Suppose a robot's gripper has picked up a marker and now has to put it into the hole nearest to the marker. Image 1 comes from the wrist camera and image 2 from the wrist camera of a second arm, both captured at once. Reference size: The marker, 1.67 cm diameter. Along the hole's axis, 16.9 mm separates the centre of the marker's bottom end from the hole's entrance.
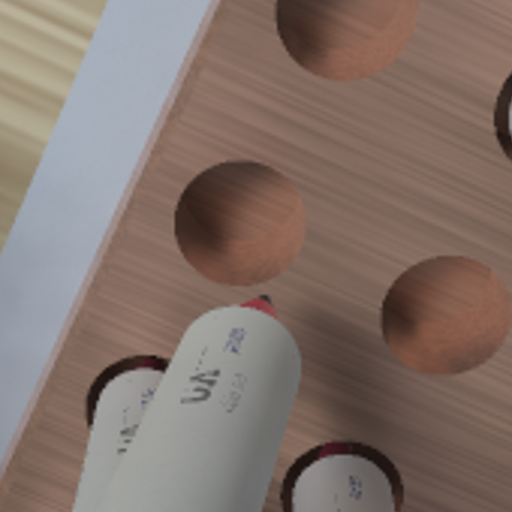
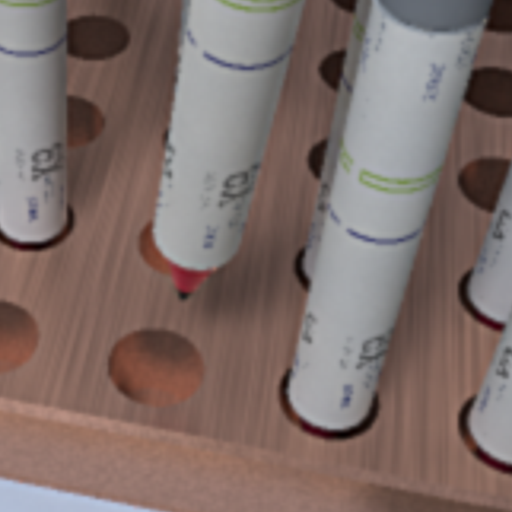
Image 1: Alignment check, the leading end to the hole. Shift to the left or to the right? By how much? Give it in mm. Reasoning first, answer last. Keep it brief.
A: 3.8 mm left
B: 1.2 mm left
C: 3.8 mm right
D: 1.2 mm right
Leading end at (264, 300), hole at (240, 224)
Gap along the axis ≈ 16.9 mm
Pushed straight in, it lands at (264, 260)
Its miss has a component of 24.3 px to the right
Scale that way ≈ 6.39 px/mm
Offset = 24.3 / 6.39 = 3.8 mm
So: A

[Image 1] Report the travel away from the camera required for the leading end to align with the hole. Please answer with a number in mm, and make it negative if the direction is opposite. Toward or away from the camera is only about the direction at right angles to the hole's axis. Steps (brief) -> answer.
Image 1: leading end at (264, 300), hole at (240, 224)
Image 2: leading end at (183, 297), hole at (155, 366)
Let g be the gap along the axis, d the offset away from image 1's camera, and s the offset to the right in image 1
s ≈ 3.8 mm
In image 1 it looks 10.9 mm out along the axis: 0.32 g + 0.95 d - 0.02 s = 10.9
In image 2 it looks 14.7 mm out along the axis: 0.6 g + 0.26 d + 0.75 s = 14.7
Solving: g = 17.3 mm, d = 5.7 mm
So: -5.7

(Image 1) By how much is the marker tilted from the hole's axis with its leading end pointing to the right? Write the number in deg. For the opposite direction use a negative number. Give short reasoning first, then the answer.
Leading end at (264, 300)
50 mm back along its center line: (202, 458)
If it were straight, that would be at (266, 460)
The difference has a component of 64.7 px to the left
At about 8.63 px/mm, that's 64.7 / 8.63 = 7.5 mm
Its tail end leans asin(7.5 / 50) = 9° that way, so its leading end points to the right
So: 9
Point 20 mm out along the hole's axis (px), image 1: (238, 269)
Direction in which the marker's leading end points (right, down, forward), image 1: [0.22, -0.42, 0.88]
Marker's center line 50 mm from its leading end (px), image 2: (215, 145)
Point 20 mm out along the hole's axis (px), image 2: (161, 306)
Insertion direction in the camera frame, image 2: [0.03, 0.71, 0.70]
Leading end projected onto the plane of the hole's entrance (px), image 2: (177, 347)

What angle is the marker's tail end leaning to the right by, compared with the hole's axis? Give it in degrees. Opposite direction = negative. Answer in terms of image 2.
3

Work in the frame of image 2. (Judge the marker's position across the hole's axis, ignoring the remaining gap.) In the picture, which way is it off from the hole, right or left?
right

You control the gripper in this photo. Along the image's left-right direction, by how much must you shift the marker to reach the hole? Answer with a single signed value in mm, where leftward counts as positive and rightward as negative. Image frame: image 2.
+4.2 mm
